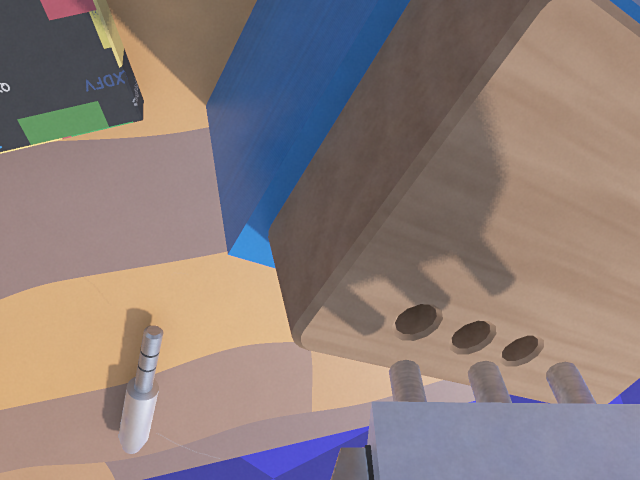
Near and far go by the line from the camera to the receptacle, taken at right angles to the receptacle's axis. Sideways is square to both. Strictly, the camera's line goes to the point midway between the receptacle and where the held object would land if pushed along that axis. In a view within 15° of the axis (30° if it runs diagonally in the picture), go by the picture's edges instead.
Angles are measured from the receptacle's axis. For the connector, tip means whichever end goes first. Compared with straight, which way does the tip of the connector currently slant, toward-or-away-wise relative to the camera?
Away from the camera

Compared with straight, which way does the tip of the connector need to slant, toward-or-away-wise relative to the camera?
Toward the camera

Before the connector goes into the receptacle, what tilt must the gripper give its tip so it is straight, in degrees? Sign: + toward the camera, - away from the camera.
+13°

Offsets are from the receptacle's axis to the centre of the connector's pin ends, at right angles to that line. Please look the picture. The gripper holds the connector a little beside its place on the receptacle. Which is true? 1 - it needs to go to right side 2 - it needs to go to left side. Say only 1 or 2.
1

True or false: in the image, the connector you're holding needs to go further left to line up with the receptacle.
False

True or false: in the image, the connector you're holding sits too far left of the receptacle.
True

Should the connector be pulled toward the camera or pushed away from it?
pushed

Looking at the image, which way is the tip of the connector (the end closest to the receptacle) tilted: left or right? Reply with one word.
right

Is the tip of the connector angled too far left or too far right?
Too far right

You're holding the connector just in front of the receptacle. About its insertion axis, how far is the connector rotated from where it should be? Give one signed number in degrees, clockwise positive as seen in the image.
-28°
